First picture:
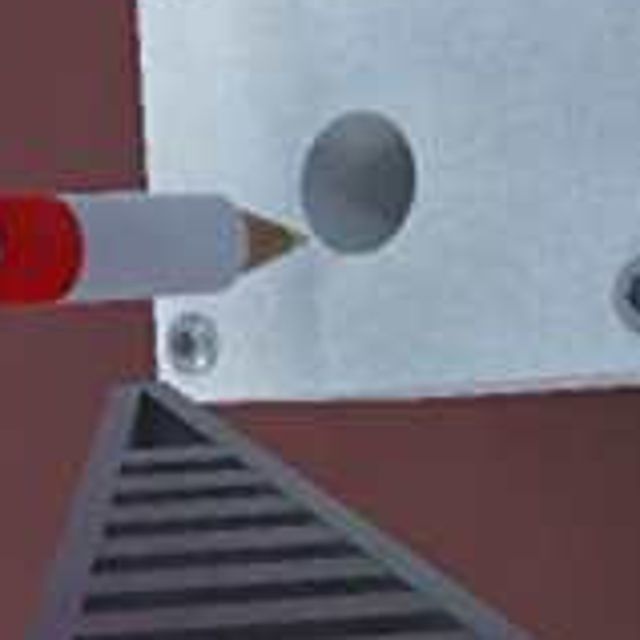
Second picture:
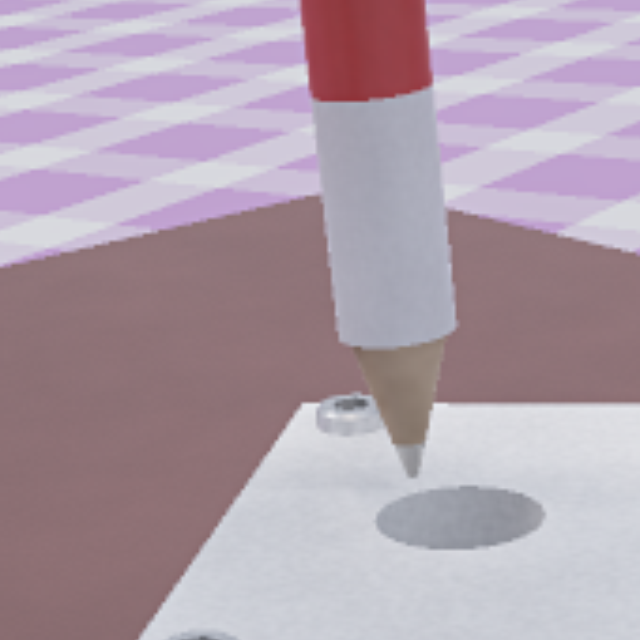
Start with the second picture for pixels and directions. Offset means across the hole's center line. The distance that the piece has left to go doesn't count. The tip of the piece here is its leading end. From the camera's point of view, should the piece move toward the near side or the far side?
Toward the near side.
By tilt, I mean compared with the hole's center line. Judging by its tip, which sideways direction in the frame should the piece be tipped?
Left
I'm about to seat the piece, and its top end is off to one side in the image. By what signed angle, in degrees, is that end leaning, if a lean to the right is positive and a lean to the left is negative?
-3°
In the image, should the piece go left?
No
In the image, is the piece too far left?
Yes
